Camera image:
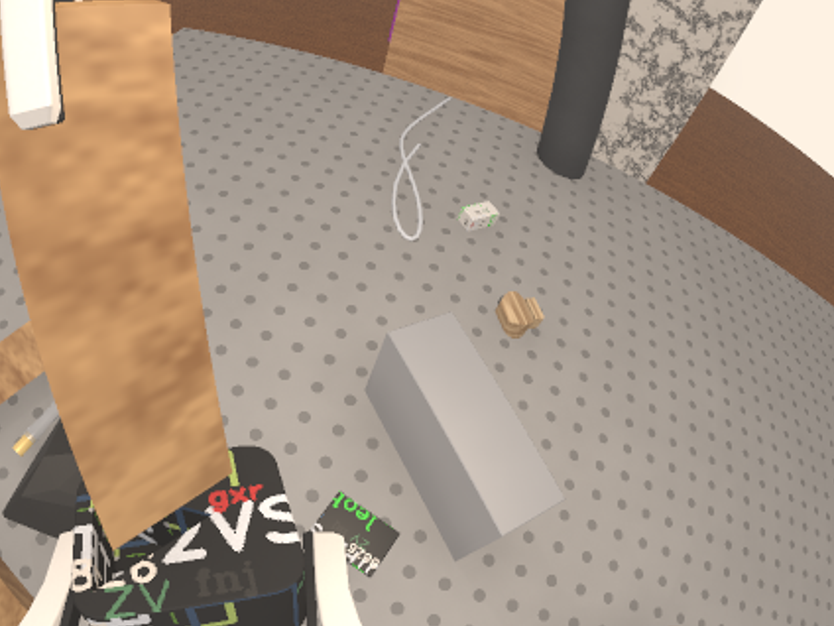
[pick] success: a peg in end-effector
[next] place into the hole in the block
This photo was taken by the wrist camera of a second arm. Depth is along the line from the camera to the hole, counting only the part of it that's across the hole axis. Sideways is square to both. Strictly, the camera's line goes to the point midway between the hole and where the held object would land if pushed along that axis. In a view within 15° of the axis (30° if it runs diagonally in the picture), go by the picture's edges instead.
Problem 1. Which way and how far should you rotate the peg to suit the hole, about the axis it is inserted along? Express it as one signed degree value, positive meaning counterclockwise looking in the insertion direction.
-4°
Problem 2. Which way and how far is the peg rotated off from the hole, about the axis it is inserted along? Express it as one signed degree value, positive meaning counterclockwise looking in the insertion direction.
+4°
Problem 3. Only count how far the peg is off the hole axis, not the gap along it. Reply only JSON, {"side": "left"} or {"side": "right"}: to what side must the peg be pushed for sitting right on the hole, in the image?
{"side": "left"}
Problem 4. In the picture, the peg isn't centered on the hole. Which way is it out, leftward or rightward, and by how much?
Rightward, 7.1 mm
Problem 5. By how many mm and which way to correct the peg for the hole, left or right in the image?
7.1 mm left
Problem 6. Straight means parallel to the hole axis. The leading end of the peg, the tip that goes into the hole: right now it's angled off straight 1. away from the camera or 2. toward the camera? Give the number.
2
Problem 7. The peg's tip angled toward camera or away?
toward
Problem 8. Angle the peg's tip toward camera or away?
away
